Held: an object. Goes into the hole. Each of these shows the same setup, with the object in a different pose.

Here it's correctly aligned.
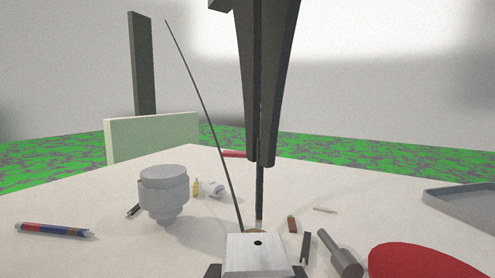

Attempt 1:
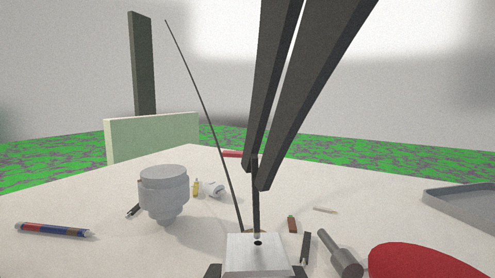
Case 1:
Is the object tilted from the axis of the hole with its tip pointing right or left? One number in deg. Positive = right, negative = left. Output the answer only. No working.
3

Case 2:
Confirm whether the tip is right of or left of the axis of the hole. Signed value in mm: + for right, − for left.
-1

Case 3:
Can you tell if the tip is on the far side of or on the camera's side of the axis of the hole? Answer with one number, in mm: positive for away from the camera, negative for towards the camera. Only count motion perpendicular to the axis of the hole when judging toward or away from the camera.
1
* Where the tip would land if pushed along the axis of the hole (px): (256, 241)
